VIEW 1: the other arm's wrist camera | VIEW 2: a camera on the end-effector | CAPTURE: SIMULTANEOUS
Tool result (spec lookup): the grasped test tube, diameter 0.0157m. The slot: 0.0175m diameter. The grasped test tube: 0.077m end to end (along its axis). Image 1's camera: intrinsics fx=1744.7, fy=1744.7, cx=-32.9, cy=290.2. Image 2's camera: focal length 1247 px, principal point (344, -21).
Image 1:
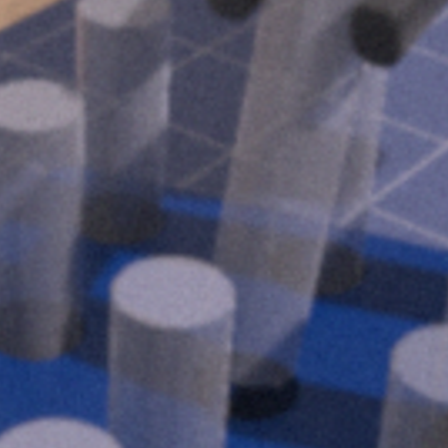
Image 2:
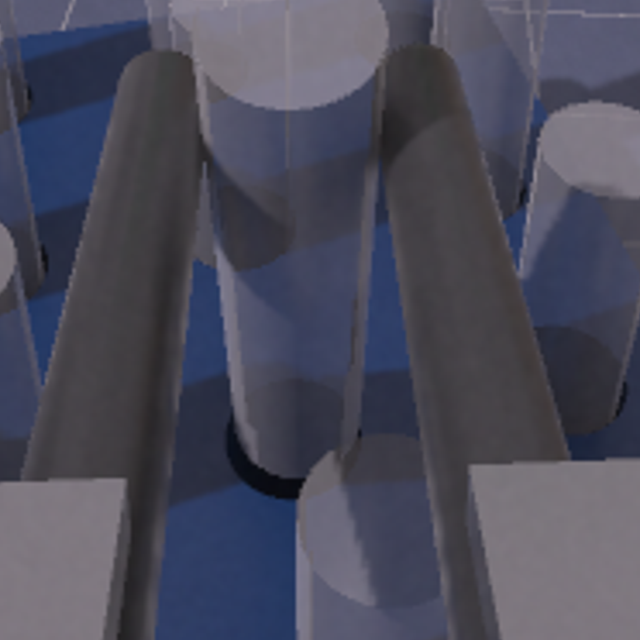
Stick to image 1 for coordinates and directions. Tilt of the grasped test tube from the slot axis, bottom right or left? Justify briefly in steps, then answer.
Bottom at (244, 365)
50 mm back along its center line: (307, 65)
If it were straight, that would be at (267, 86)
The difference has a component of 38.6 px right
At about 7.08 px/mm, that's 38.6 / 7.08 = 5.5 mm
Its upper end leans asin(5.5 / 50) = 6° that way, so its bottom points left
Answer: Left

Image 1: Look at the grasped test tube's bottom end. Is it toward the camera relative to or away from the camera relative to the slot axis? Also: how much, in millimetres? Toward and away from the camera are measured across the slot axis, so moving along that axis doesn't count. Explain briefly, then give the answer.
Image 1: bottom at (244, 365), slot at (245, 385)
Image 2: bottom at (297, 418), slot at (293, 436)
Let g be the gap along the axis, d the offset away from image 1's camera, and s the offset to the right in image 1
s ≈ -0.5 mm
In image 1 it looks 3.2 mm out along the axis: 0.78 g + 0.62 d = 3.2
In image 2 it looks 2.2 mm out along the axis: 0.55 g - 0.73 d - 0.4 s = 2.2
Solving: g = 3.9 mm, d = 0.2 mm
Answer: Away, 0.2 mm

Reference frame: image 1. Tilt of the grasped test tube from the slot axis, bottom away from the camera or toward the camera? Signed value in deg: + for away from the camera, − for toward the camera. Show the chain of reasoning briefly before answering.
If it were straight, the grasped test tube would be seen about 52° from end-on
It's seen about 63° from end-on
Its upper end leans 63 - 52 = 11° away from the camera, so its bottom points toward the camera
Answer: -11
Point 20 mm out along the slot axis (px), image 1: (253, 283)
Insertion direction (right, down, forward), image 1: [0.03, 0.81, 0.58]
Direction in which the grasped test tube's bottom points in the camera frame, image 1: [-0.11, 0.89, 0.44]
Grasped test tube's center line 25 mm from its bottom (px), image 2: (295, 328)
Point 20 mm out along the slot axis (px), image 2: (292, 337)
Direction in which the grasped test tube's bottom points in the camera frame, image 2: [-0.02, 0.66, 0.75]
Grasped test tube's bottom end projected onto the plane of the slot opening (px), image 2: (297, 436)
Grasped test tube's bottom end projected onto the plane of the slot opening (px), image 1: (242, 384)
